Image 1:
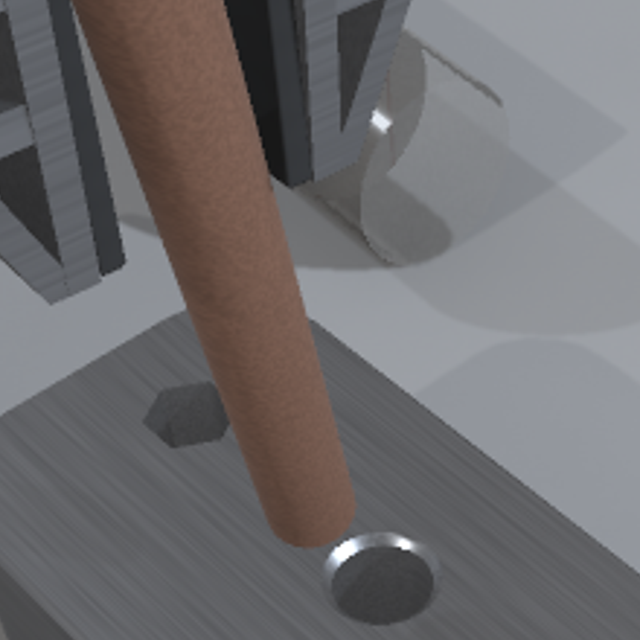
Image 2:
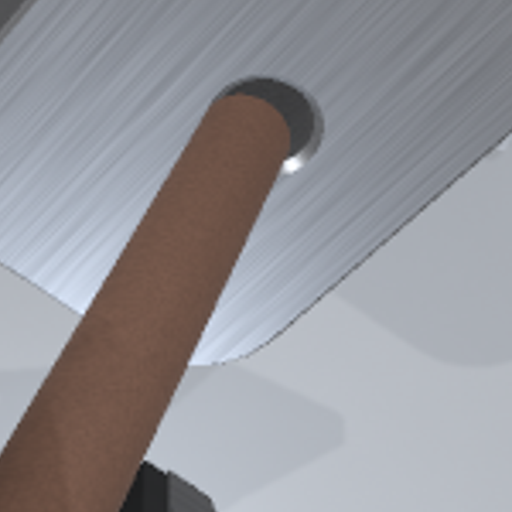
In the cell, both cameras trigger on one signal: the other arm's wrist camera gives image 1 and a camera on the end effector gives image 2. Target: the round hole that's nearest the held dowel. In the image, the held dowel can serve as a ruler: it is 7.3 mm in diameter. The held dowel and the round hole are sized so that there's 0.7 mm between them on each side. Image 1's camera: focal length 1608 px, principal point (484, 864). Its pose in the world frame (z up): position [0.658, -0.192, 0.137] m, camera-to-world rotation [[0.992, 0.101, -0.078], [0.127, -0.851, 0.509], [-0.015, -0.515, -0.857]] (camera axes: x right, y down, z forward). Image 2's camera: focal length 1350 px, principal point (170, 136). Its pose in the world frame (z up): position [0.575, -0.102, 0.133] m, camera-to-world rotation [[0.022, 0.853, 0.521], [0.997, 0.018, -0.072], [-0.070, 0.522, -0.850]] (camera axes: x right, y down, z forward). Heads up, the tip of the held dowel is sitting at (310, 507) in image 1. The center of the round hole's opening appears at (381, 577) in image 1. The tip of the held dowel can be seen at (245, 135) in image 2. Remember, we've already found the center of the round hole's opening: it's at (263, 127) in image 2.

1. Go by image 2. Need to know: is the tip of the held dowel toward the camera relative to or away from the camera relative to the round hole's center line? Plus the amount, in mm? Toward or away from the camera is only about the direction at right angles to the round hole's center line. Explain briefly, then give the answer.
Image 2: leading end at (245, 135), round hole at (263, 127)
Image 1: leading end at (310, 507), round hole at (381, 577)
Let g be the gap along the axis, d the offset away from image 2's camera, and s the offset to the right in image 2
s ≈ -1.5 mm
In image 2 it looks 0.7 mm out along the axis: 0.52 g + 0.86 d + 0.01 s = 0.7
In image 1 it looks 6.1 mm out along the axis: 0.66 g - 0.19 d + 0.73 s = 6.1
Solving: g = 9.5 mm, d = -4.9 mm
So: Toward, 4.9 mm
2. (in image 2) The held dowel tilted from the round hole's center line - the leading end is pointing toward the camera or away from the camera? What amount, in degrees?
Away, 1 degree
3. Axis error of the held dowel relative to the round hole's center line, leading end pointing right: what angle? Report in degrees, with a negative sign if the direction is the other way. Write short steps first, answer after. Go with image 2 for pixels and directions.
Leading end at (245, 135)
30 mm back along its center line: (117, 374)
If it were straight, that would be at (234, 393)
The difference has a component of 118.2 px left
At about 16.42 px/mm, that's 118.2 / 16.42 = 7.2 mm
Its back end leans asin(7.2 / 30) = 14° that way, so its leading end points right
So: 14
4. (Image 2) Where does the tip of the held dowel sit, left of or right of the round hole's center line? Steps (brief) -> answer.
Leading end at (245, 135), round hole at (263, 127)
Gap along the axis ≈ 9.4 mm
Pushed straight in, it lands at (248, 77)
Its miss has a component of 17.1 px left
Scale that way ≈ 11.63 px/mm
Offset = 17.1 / 11.63 = 1.5 mm
So: Left
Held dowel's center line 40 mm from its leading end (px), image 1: (195, 146)
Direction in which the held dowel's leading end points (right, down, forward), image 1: [0.06, 0.30, 0.95]
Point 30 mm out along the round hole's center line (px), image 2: (258, 354)
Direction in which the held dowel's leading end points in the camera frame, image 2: [0.31, -0.49, 0.82]
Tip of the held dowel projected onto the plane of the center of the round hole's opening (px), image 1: (322, 585)
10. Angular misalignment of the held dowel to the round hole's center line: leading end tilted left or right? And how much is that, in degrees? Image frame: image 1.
Right, 4 degrees
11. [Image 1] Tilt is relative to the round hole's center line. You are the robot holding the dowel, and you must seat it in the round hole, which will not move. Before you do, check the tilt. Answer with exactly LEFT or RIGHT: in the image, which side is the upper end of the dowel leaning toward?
LEFT
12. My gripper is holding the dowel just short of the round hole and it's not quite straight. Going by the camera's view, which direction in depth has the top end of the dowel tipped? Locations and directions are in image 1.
Toward the camera
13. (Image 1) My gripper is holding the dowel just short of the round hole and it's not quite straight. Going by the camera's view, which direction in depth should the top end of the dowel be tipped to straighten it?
Away from the camera
